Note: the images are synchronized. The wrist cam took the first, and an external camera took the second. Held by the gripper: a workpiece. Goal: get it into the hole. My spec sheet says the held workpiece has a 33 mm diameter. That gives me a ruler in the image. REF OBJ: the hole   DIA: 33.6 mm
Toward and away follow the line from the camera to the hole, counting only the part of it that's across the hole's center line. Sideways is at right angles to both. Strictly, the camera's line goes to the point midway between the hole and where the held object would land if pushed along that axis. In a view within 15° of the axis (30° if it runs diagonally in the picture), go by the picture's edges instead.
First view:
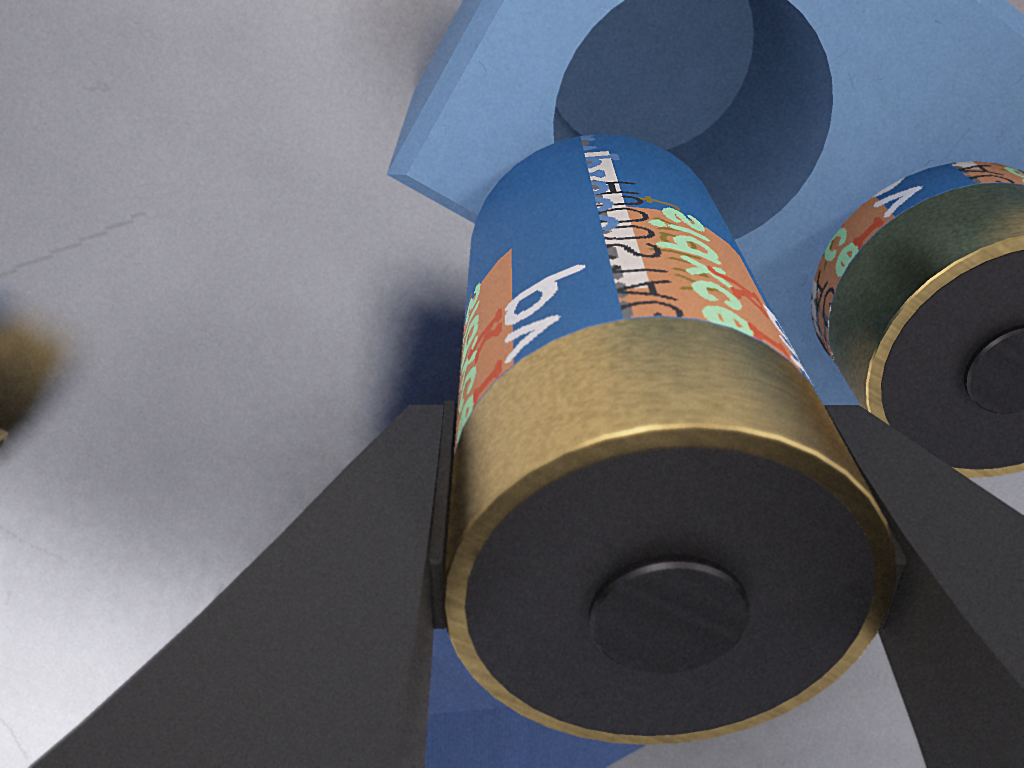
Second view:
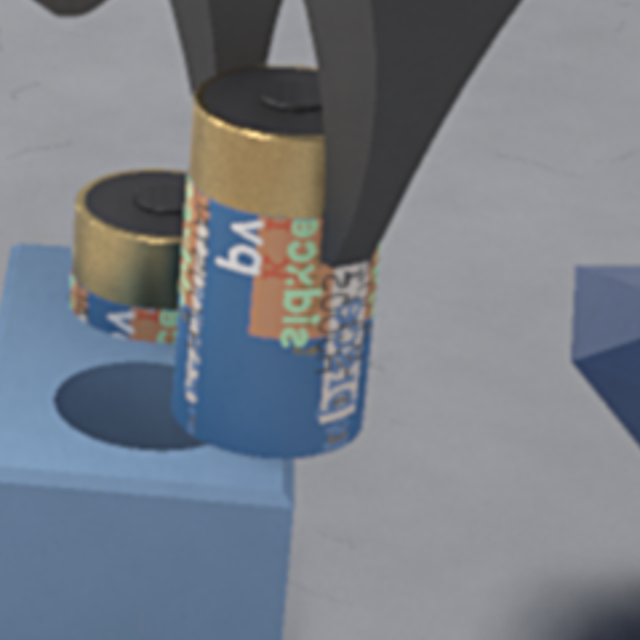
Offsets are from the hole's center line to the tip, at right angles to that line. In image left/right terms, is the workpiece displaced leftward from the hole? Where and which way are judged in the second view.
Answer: No
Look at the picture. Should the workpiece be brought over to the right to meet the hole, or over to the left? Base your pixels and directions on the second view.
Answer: left
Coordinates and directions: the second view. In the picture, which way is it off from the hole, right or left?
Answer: right
